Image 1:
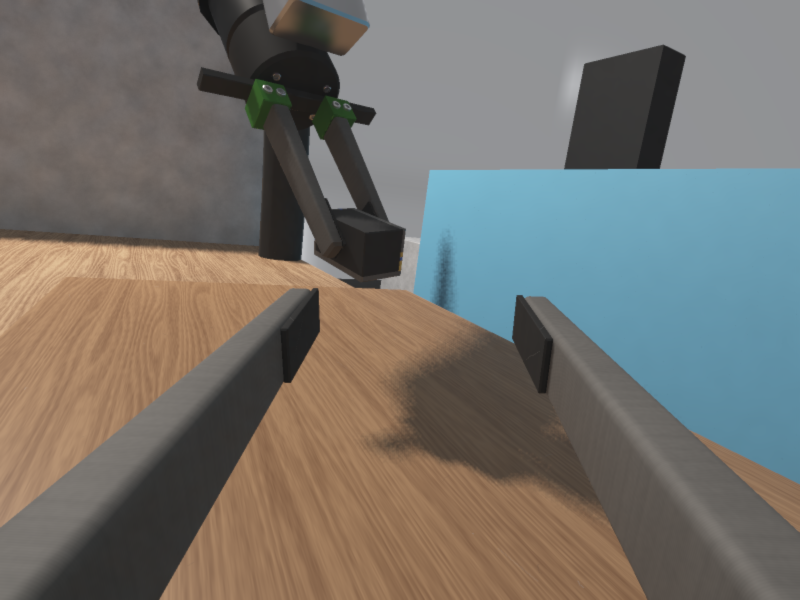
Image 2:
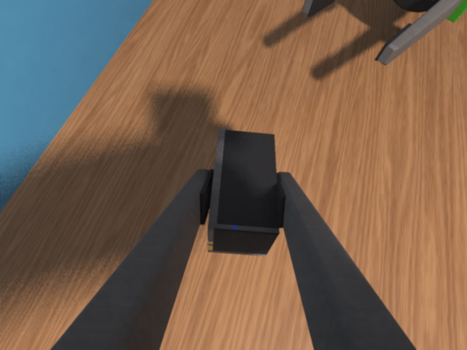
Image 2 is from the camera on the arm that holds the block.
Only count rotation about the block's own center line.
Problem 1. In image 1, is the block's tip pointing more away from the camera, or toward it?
Toward
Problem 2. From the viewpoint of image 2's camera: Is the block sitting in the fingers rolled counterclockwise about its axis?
No
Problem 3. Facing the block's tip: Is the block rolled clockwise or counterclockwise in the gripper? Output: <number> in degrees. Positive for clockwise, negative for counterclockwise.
-5
